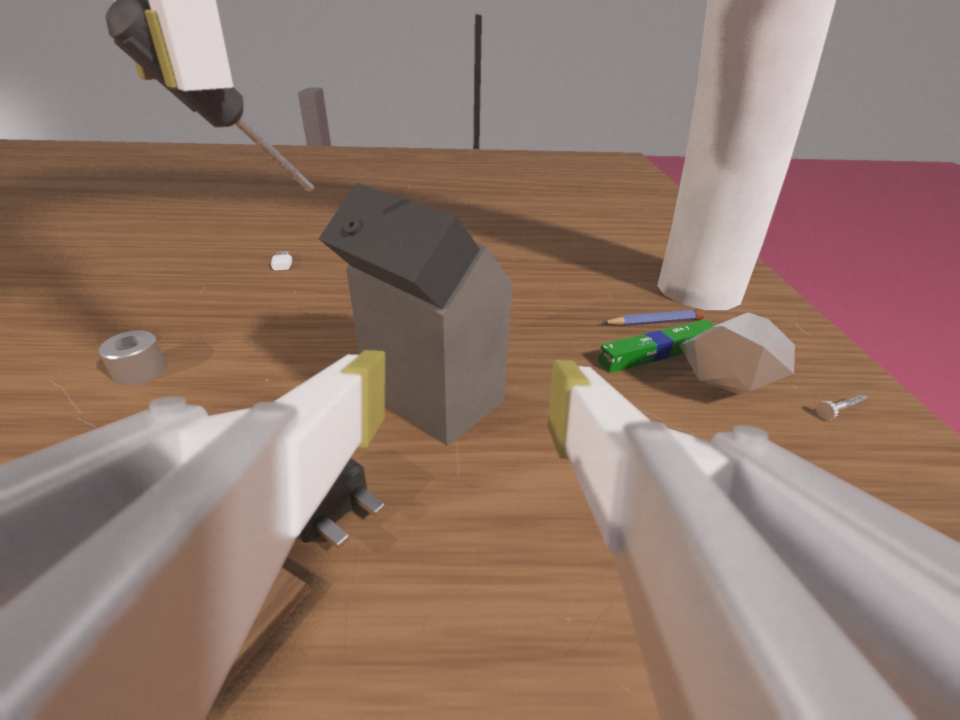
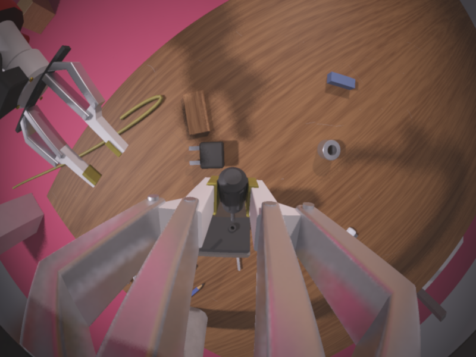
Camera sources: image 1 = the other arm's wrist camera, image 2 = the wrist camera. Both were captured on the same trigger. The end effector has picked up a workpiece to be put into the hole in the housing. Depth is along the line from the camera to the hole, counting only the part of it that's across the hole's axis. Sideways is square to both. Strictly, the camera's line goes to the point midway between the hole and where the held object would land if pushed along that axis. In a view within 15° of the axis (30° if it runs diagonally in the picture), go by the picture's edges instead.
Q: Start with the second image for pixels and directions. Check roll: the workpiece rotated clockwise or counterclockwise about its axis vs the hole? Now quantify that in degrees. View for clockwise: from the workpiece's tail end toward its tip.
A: Can't tell exactly from this view: somewhere between 11° clockwise and 35° counterclockwise. A closer look or another angle would help.
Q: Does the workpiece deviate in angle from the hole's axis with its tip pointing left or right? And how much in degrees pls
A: 1° right
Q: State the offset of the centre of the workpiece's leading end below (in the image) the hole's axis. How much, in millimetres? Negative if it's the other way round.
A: -0.4
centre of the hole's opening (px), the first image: (350, 224)
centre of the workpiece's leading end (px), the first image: (310, 188)
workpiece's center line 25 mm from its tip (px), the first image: (267, 148)
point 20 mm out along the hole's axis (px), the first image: (322, 198)
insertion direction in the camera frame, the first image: [0.39, 0.35, 0.85]
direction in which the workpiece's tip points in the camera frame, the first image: [0.39, 0.34, 0.85]
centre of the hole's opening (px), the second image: (232, 227)
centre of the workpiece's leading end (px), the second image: (233, 220)
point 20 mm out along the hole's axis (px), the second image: (232, 222)
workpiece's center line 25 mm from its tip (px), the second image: (233, 211)
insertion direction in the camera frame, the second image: [-0.03, 0.46, 0.89]
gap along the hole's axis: 27.3 mm
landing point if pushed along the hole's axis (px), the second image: (233, 227)
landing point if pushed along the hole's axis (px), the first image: (349, 225)
